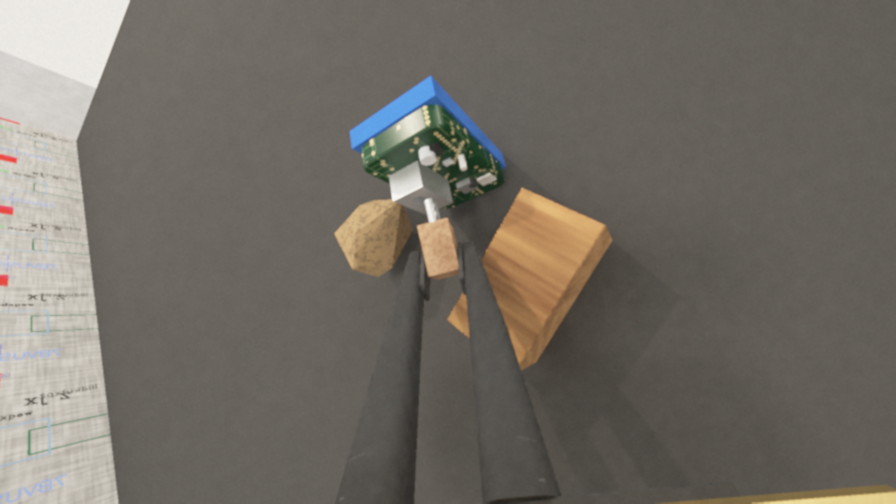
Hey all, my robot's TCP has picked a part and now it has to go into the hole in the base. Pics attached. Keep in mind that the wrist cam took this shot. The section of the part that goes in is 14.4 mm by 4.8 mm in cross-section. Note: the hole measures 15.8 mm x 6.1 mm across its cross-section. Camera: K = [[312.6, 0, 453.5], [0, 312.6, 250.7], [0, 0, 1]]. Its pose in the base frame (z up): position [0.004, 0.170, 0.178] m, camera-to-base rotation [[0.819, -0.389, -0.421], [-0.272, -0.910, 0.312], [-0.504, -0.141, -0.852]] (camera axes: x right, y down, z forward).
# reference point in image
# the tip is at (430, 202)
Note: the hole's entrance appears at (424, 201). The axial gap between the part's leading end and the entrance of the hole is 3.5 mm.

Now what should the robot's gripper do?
Tilt the part's rear end 2° to the left and 6° nearer to the camera, pivoting on its tip. Twist it 23° anticlockwise, as seen from its rear end. Move the part 3.2 mm to the left and 4.9 mm further from the camera. Then push it straight in.

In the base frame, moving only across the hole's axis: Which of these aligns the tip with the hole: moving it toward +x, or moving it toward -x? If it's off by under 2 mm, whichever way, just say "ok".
-x

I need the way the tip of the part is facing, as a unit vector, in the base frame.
[0.11, 0.99, 0.11]

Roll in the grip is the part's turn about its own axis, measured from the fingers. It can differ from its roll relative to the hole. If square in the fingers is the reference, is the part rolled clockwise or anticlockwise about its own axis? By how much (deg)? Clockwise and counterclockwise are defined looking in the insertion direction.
Clockwise, 1°

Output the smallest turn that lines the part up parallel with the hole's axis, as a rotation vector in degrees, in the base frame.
[-6, 1, 1]

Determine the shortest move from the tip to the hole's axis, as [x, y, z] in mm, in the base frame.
[-5.2, 0.5, -2.5]
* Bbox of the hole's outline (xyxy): [412, 196, 435, 207]
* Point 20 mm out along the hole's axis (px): (430, 237)
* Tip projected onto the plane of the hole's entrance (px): (429, 196)
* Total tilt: 7°
